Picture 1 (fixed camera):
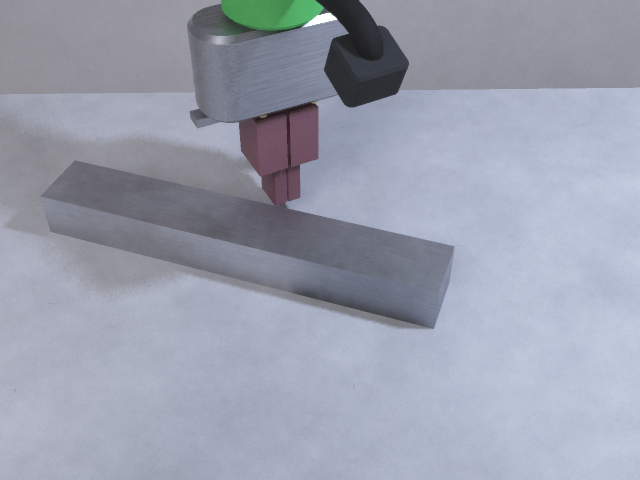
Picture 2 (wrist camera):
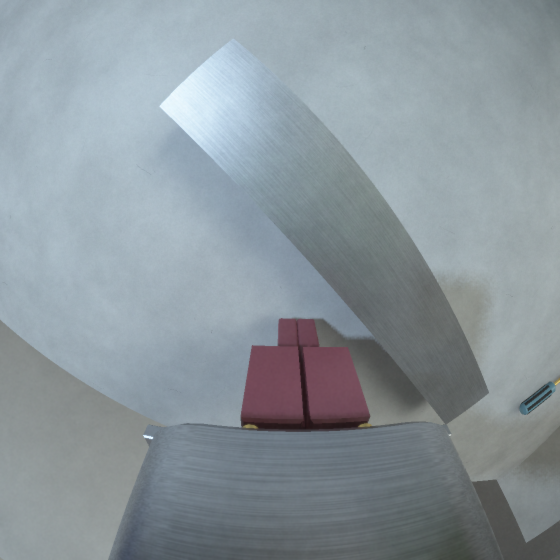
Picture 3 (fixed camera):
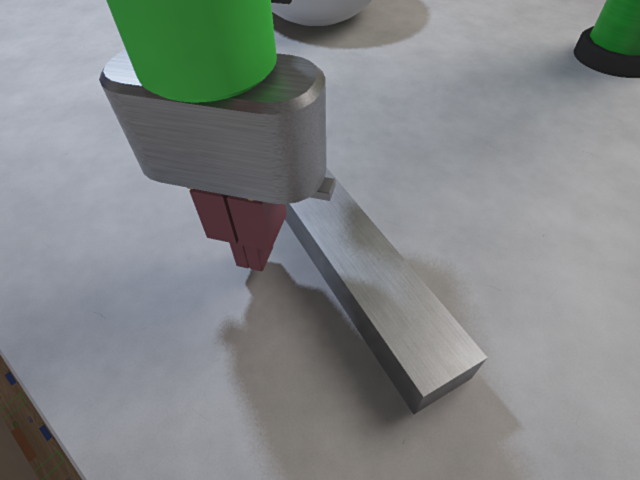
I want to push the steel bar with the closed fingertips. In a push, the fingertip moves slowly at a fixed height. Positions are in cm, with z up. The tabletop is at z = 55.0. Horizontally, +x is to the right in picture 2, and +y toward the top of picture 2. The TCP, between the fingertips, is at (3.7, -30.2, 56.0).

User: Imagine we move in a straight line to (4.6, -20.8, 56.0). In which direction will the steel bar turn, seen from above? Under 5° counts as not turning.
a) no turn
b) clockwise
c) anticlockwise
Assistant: b
